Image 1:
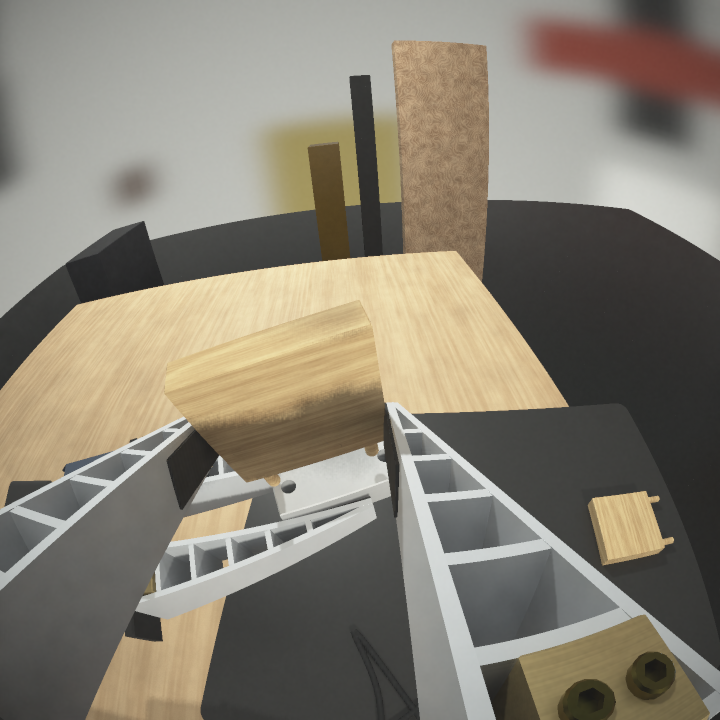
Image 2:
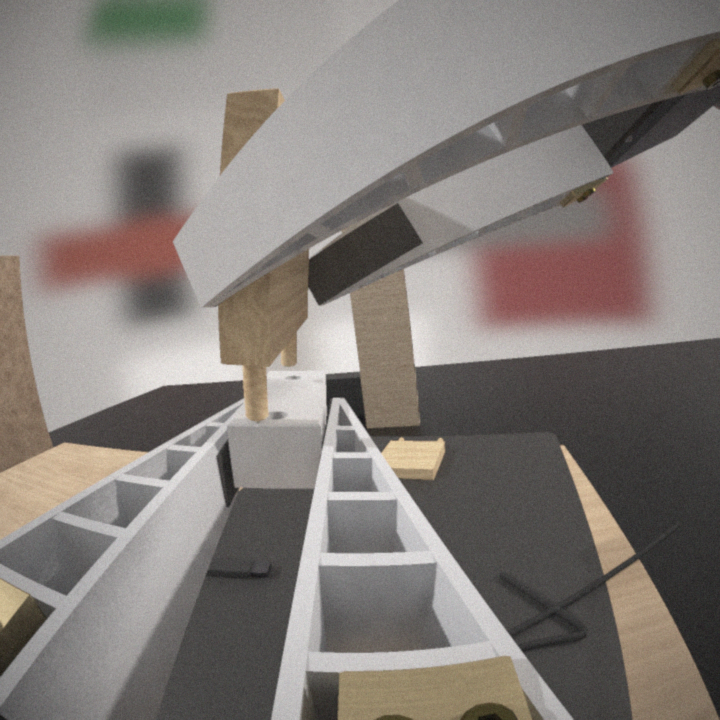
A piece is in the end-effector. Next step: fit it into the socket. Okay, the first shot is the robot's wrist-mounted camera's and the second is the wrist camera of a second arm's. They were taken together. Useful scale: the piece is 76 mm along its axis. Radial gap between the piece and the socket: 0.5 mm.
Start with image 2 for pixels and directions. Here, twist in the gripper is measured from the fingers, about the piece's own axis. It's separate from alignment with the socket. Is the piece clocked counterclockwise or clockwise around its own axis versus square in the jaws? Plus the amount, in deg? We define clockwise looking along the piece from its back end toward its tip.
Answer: counterclockwise, 15°

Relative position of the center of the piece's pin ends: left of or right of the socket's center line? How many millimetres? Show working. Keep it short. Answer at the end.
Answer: Tip at (275, 386), socket at (285, 393)
Gap along the axis ≈ 3.5 mm
Pushed straight in, it lands at (276, 397)
Its miss has a component of 9.6 px left
Scale that way ≈ 3.18 px/mm
Offset = 9.6 / 3.18 = 3.0 mm
So: left, 3.0 mm

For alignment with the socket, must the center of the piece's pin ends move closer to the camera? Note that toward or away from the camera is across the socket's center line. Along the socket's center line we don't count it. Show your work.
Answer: Image 2: tip at (275, 386), socket at (285, 393)
Image 1: tip at (323, 466), socket at (337, 471)
Let g be the gap along the axis, d the offset away from image 2's camera, and s the offset to the right in image 2
s ≈ -3.0 mm
In image 2 it looks 2.2 mm out along the axis: 0.97 g + 0.26 d = 2.2
In image 1 it looks -5.4 mm across the axis (right is positive): 0.96 d + 0.28 s = -5.4
Solving: g = 3.5 mm, d = -4.8 mm
So: no

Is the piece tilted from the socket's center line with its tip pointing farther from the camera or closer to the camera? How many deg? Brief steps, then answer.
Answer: If it were straight, the piece would be seen about 76° from end-on
It's seen about 69° from end-on
Its back end leans 76 - 69 = 7° closer to the camera, so its tip points farther from the camera
So: farther, 7°

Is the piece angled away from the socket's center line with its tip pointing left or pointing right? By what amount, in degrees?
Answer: left, 1°

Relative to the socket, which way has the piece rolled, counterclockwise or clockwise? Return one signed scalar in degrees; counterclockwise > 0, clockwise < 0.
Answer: -4

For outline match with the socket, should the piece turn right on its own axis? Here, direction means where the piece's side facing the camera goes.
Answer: yes
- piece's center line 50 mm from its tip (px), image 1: (287, 400)
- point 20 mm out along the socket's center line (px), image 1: (332, 447)
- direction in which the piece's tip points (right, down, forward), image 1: [0.15, 0.66, 0.74]
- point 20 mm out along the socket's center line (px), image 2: (283, 330)
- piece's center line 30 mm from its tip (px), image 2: (274, 286)
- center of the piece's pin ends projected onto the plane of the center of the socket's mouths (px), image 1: (324, 470)

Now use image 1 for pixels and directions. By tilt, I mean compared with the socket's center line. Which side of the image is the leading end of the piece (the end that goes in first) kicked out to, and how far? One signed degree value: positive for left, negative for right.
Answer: -6°

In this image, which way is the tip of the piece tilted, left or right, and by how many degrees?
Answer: Right, 6 degrees
